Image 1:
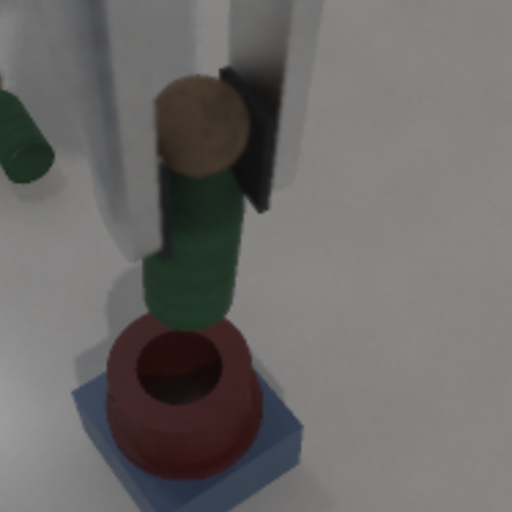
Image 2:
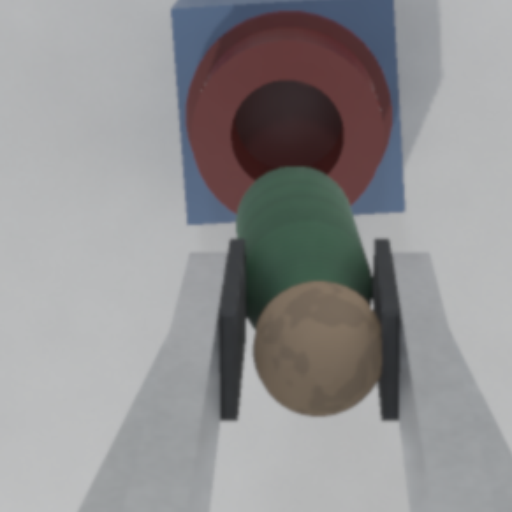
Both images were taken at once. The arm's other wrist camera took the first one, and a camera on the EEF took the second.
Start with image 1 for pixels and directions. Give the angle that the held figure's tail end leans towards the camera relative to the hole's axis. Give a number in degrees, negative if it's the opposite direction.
1
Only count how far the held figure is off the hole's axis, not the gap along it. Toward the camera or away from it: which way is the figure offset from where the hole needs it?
Toward
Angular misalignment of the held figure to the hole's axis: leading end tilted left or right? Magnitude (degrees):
left, 5 degrees
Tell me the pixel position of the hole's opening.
[179, 366]
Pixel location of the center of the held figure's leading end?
[188, 294]
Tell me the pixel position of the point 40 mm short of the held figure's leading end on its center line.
[199, 111]
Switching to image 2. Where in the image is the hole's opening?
[287, 135]
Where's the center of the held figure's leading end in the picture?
[293, 221]
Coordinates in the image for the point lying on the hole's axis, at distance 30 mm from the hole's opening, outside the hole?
[283, 188]
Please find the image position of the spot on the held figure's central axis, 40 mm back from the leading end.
[320, 358]
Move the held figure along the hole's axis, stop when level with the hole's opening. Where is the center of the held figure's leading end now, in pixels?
[296, 167]
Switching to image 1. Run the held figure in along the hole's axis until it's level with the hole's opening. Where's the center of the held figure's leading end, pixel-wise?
[197, 381]
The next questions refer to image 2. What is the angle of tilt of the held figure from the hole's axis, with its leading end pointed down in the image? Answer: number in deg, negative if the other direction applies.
-3
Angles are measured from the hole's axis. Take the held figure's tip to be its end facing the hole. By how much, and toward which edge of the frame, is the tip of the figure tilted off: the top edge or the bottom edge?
3° toward the top edge
